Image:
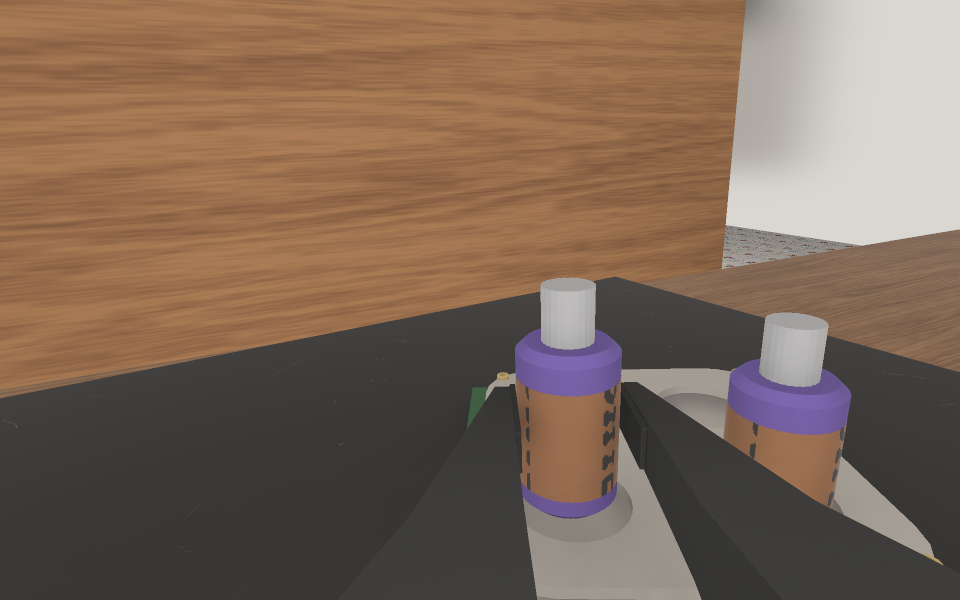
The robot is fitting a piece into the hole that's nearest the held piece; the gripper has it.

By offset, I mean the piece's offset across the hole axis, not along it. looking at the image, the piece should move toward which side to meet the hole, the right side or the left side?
the right side
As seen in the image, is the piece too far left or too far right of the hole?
Too far left
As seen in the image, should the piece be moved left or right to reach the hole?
Right
